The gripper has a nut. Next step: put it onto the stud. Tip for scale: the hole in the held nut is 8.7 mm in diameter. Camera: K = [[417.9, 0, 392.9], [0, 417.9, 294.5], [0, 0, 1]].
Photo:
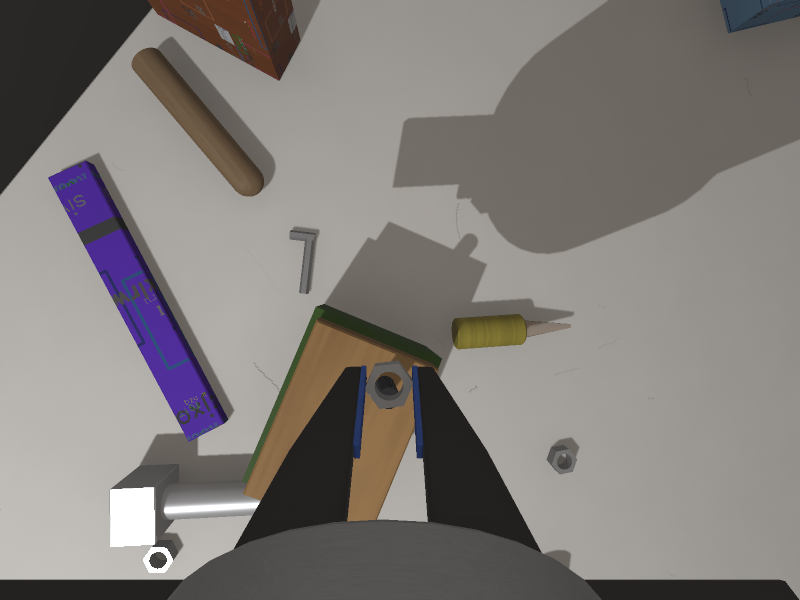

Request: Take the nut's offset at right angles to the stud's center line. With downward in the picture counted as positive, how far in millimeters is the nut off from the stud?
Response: -8.6 mm
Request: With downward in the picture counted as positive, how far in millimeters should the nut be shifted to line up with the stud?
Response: +8.6 mm
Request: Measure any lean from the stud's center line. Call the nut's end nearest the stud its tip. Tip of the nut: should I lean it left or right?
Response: Left.
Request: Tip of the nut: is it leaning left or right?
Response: Right.
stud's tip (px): (388, 398)
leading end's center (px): (389, 381)
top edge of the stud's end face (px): (388, 387)
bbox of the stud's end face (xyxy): [377, 387, 399, 409]
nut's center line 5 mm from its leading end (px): (389, 385)
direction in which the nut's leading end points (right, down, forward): [0.00, 0.01, 1.00]
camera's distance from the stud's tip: 15.0 cm
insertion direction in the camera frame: [-0.09, -0.01, 1.00]
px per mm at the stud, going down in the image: 2.9
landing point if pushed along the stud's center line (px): (386, 373)
